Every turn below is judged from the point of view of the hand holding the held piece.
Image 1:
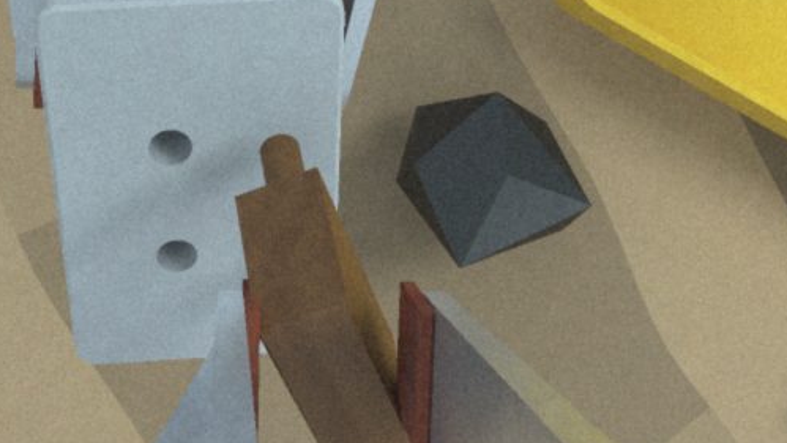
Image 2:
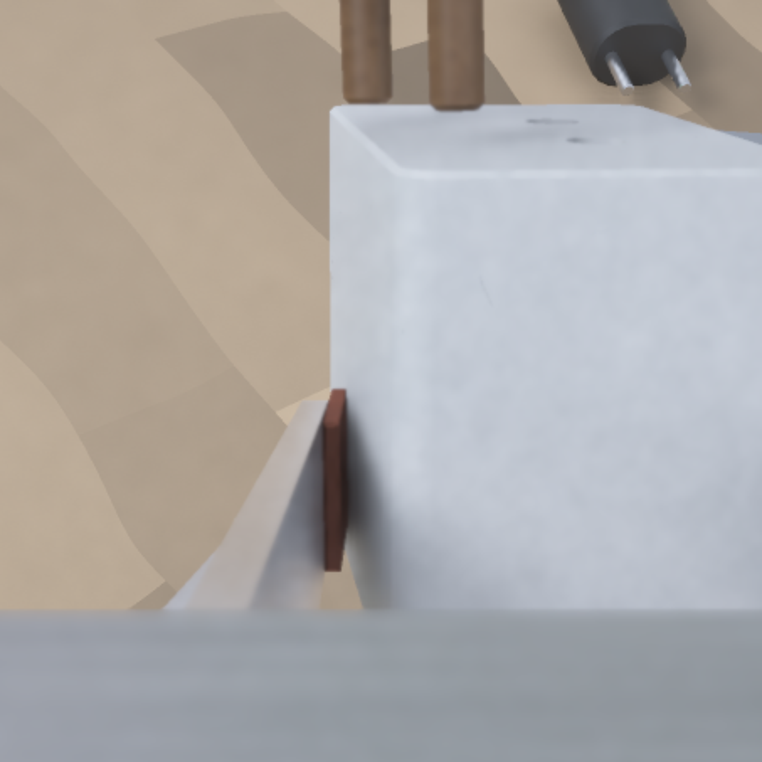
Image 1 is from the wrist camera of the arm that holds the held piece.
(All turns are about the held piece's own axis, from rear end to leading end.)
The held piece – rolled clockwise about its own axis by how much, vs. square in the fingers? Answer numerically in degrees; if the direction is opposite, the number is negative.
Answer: -21.9
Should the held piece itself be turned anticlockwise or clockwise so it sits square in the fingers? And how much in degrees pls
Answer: 21.9 deg clockwise
